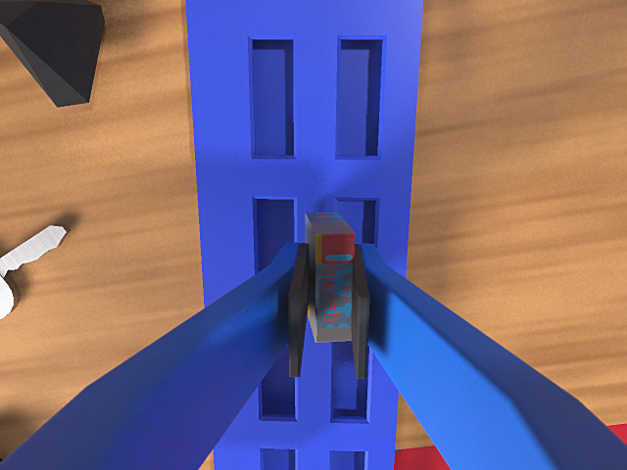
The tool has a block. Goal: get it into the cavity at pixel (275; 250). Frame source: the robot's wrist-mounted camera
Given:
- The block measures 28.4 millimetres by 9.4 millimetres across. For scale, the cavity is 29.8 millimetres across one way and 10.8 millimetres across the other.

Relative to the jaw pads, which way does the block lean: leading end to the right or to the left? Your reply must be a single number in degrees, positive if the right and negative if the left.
-10

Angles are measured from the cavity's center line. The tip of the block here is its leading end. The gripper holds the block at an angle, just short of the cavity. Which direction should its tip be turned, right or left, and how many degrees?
Right, 9 degrees

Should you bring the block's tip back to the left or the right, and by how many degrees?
The right, 9°

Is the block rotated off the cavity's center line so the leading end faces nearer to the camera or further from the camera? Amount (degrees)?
2° further

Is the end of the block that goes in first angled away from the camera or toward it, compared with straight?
away
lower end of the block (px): (321, 260)
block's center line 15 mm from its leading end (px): (329, 278)
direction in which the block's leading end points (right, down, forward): [-0.13, -0.28, 0.95]
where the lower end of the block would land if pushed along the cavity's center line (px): (321, 259)
